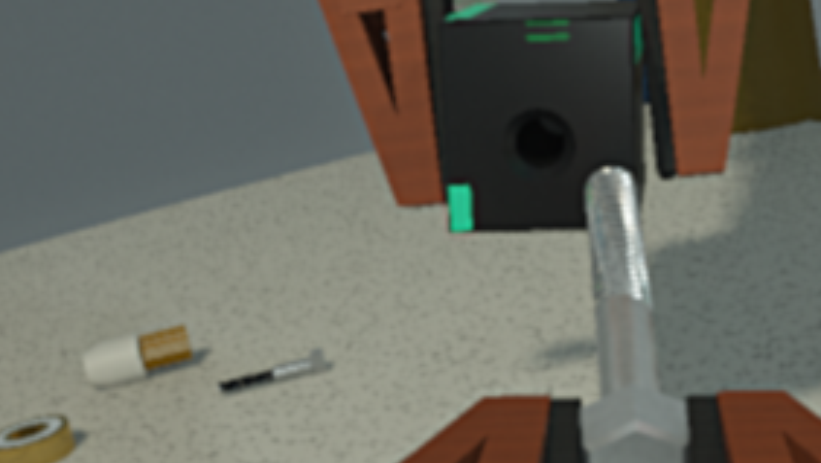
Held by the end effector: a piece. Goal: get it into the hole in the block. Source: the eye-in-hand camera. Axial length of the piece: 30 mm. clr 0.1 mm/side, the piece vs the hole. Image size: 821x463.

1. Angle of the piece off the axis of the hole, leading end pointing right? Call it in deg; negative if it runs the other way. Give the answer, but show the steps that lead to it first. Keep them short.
Leading end at (611, 188)
20 mm back along its center line: (626, 357)
If it were straight, that would be at (593, 254)
The difference has a component of 33.8 px right
At about 15.79 px/mm, that's 33.8 / 15.79 = 2.1 mm
Its back end leans asin(2.1 / 20) = 6° that way, so its leading end points left
Answer: -6
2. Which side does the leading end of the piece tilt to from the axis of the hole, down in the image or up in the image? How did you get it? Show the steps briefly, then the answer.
Leading end at (611, 188)
20 mm back along its center line: (626, 357)
If it were straight, that would be at (593, 254)
The difference has a component of 108.5 px down in the image
At about 15.14 px/mm, that's 108.5 / 15.14 = 7.2 mm
Its back end leans asin(7.2 / 20) = 21° that way, so its leading end points up in the image
Answer: Up
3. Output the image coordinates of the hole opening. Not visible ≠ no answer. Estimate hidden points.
(538, 145)
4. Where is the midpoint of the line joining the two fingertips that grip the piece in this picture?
(634, 439)
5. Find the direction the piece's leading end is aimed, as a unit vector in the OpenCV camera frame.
[-0.01, -0.60, 0.80]
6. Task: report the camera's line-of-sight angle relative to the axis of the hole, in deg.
12 degrees
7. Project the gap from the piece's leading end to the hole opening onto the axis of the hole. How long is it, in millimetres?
Unclear when looking along the axis: about 2 to 14 mm. A side view would help.
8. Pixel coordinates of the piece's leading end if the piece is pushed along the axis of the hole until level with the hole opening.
(616, 171)
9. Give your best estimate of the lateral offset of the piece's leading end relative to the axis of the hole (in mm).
6.7 mm
